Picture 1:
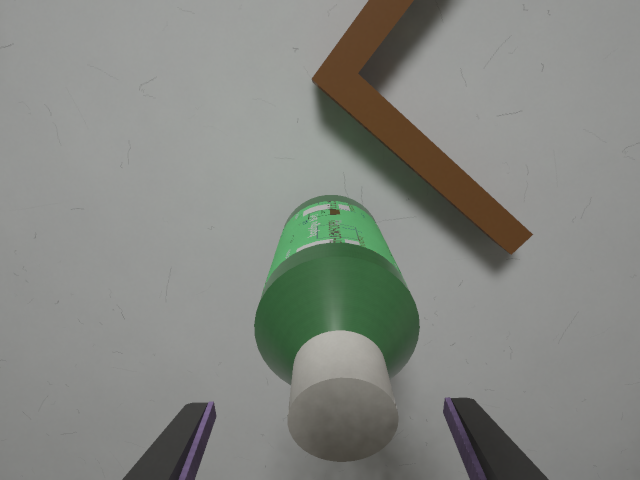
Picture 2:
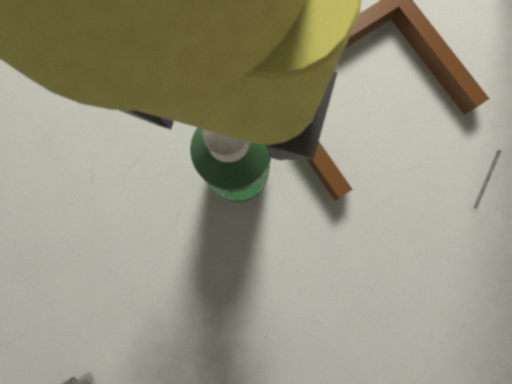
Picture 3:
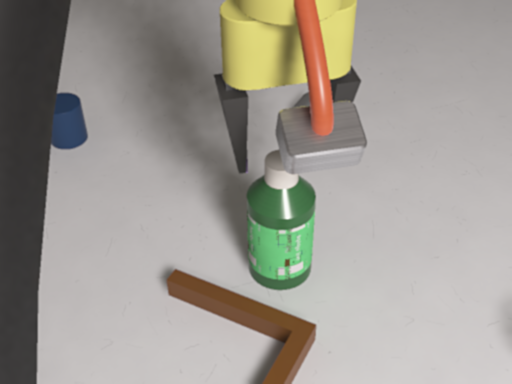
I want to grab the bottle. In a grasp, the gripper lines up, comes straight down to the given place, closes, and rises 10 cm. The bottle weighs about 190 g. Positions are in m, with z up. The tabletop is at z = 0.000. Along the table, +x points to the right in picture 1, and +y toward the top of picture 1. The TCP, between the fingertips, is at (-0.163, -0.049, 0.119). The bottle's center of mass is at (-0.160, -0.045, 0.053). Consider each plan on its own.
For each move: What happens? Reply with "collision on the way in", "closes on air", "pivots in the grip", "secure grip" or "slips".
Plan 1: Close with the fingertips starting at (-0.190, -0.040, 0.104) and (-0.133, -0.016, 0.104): slips
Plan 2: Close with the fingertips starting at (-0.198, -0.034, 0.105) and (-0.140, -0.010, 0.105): closes on air
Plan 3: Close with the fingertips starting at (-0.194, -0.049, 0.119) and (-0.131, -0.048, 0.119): secure grip
